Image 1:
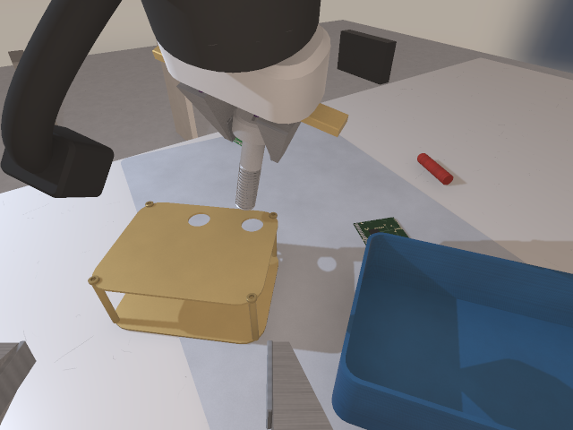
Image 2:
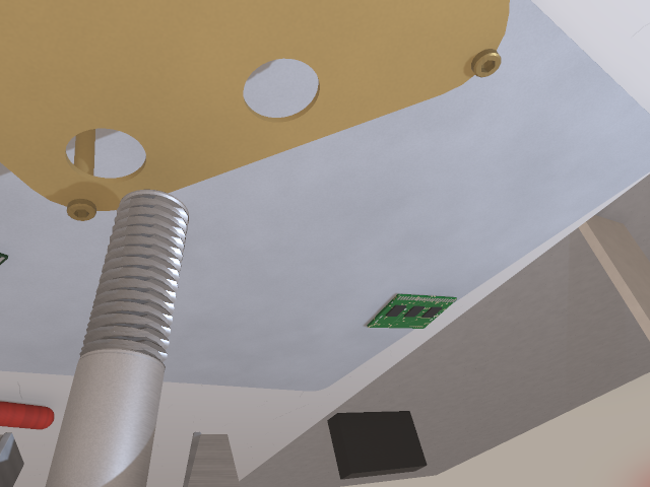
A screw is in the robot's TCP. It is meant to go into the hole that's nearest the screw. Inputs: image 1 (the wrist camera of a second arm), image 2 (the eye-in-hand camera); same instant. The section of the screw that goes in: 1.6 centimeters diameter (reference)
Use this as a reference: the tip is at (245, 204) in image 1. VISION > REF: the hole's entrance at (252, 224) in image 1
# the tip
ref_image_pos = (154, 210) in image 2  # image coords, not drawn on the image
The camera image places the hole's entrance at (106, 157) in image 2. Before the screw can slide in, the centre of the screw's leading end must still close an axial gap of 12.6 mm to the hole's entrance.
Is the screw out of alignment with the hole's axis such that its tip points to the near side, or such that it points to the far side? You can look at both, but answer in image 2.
near side

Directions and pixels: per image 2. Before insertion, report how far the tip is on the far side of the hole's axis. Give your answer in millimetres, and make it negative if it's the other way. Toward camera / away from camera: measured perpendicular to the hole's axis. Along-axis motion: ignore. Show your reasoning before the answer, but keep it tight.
Image 2: tip at (154, 210), hole at (106, 157)
Image 1: tip at (245, 204), hole at (252, 224)
Let g be the gap along the axis, d the offset away from image 2's camera, and s the offset to the right in image 2
s ≈ 10.2 mm
In image 2 it looks 11.2 mm out along the axis: 0.7 g + 0.72 d - 0.04 s = 11.2
In image 1 it looks -4.3 mm across the axis (right is positive): 0.72 d - 0.7 s = -4.3
Solving: g = 12.5 mm, d = 3.9 mm
=> 3.9

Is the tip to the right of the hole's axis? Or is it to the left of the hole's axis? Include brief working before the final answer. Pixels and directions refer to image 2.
Tip at (154, 210), hole at (106, 157)
Gap along the axis ≈ 12.6 mm
Pushed straight in, it lands at (153, 170)
Its miss has a component of 46.0 px right
Scale that way ≈ 4.5 px/mm
Offset = 46.0 / 4.5 = 10.2 mm
=> right

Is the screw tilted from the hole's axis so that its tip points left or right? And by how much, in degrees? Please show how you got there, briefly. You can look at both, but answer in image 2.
Tip at (154, 210)
50 mm back along its center line: (108, 432)
If it were straight, that would be at (165, 425)
The difference has a component of 57.4 px left
At about 6.08 px/mm, that's 57.4 / 6.08 = 9.4 mm
Its back end leans asin(9.4 / 50) = 11° that way, so its tip points right
=> 11 deg right
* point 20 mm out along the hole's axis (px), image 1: (250, 203)
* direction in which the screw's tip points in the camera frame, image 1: [-0.20, 0.70, 0.69]
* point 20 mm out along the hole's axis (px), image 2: (105, 224)
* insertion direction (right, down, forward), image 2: [-0.22, -0.80, 0.56]
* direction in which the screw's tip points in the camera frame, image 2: [-0.02, -0.82, 0.58]
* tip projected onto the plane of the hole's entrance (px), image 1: (246, 216)
